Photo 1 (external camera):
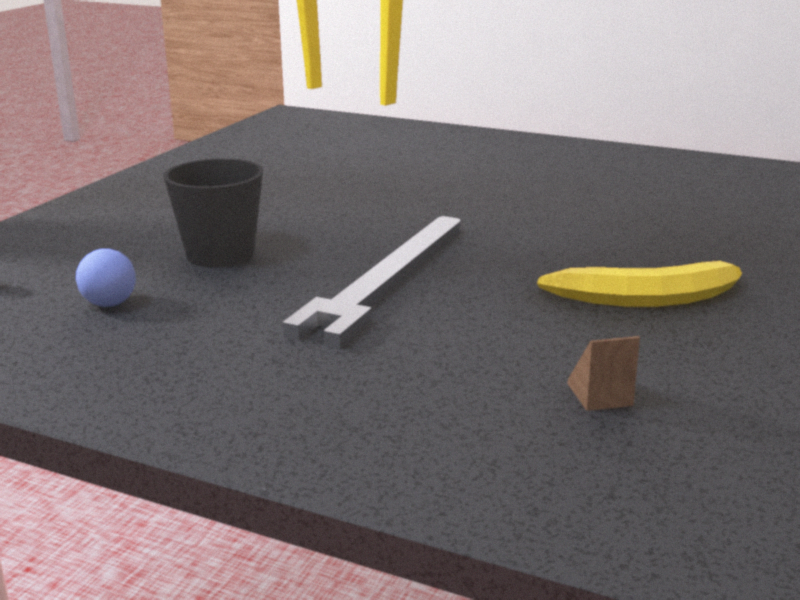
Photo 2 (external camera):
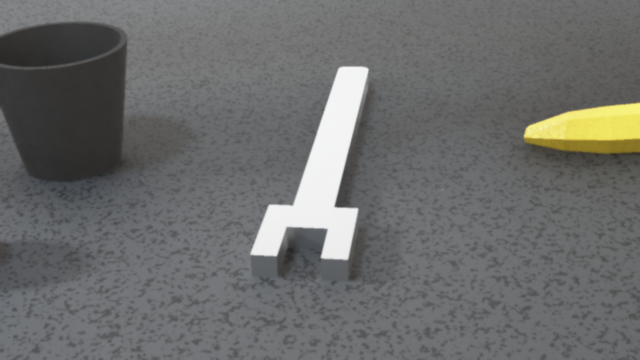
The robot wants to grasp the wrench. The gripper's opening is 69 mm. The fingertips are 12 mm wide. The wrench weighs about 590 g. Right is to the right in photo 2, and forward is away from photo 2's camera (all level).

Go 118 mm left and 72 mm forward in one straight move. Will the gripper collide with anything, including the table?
No.
